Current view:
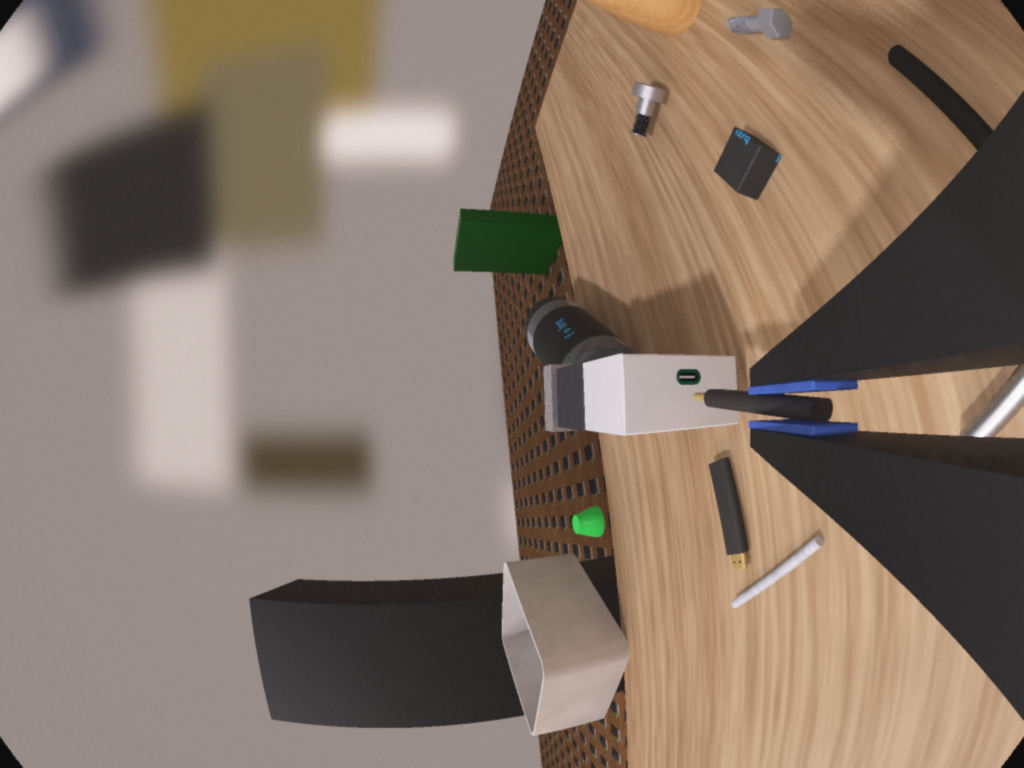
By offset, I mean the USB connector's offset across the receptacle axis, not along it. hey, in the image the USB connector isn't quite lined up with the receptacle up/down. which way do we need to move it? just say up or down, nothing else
up
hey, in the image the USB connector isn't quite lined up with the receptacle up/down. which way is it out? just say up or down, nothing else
down
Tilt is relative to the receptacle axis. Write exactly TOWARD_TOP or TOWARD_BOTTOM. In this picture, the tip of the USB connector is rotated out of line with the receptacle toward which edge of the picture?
TOWARD_TOP
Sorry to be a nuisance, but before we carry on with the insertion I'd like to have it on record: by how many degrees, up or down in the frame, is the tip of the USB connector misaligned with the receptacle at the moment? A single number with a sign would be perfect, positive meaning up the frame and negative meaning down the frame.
+5.4°
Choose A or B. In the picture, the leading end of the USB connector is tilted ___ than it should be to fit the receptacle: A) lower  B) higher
B
